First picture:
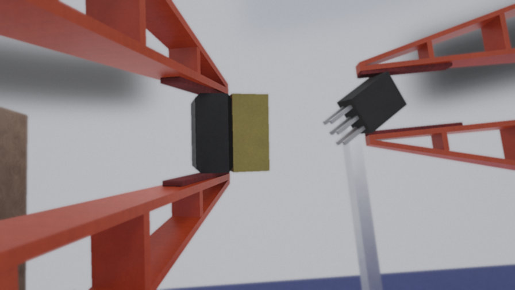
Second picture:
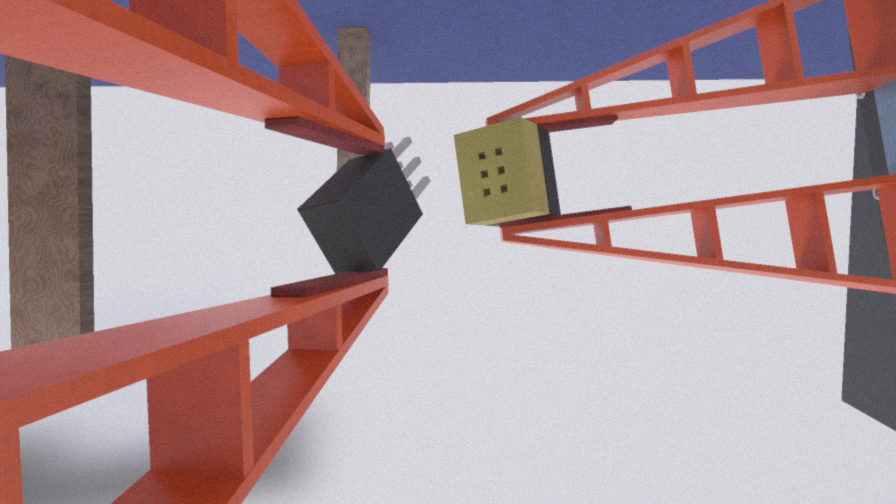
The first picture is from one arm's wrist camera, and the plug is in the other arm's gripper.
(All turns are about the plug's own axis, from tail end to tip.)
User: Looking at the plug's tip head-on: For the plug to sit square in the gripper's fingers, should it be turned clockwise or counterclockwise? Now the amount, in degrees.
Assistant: counterclockwise, 9.1 deg
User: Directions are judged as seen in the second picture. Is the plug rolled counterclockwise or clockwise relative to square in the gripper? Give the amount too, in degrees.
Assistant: counterclockwise, 9.1 deg
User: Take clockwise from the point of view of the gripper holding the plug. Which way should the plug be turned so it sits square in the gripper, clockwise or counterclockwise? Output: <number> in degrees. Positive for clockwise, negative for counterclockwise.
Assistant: 9.1
